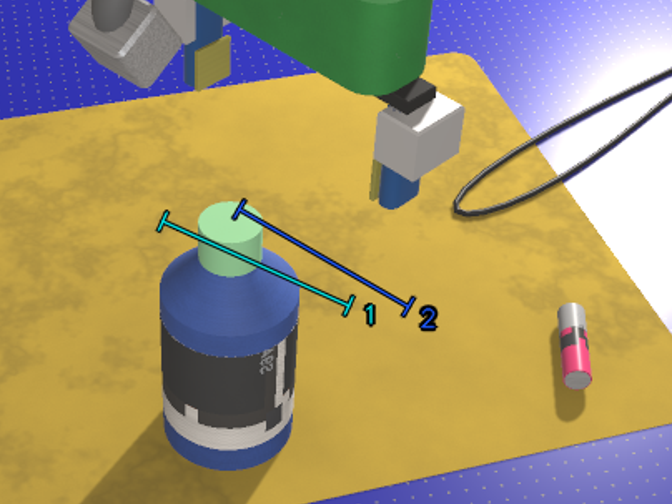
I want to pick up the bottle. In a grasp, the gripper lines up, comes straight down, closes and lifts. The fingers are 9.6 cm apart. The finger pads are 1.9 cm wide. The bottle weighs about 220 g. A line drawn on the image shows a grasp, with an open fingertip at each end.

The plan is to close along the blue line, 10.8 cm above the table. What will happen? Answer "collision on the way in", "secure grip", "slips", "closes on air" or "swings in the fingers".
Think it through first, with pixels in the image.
Open fingertips: (239, 209) and (408, 306)
Way in: clear.
Between the pads: nothing. They close 0.3 cm to the side of it.
Answer: closes on air
